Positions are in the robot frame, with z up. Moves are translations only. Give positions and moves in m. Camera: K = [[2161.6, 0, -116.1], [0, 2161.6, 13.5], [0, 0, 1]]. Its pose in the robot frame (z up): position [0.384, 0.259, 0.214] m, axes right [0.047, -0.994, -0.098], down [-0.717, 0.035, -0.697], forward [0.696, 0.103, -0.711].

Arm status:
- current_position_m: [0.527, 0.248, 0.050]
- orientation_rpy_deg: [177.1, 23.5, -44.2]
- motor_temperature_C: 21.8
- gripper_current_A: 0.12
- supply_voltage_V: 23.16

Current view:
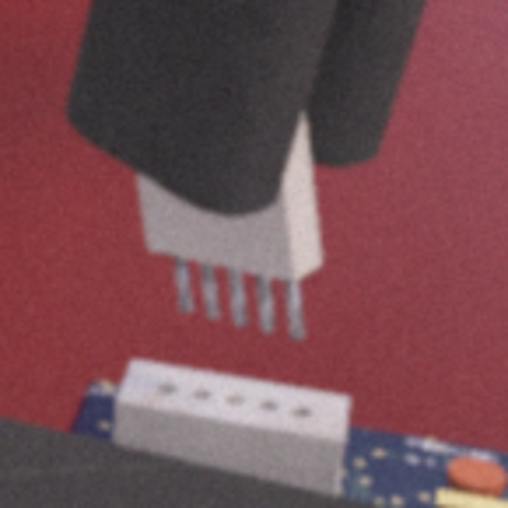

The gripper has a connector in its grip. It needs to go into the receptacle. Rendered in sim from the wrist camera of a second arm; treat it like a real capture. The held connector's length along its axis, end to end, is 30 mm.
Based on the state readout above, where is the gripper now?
[0.527, 0.248, 0.050]
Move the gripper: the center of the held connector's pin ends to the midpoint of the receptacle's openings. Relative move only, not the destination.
[-0.004, 0.001, -0.008]
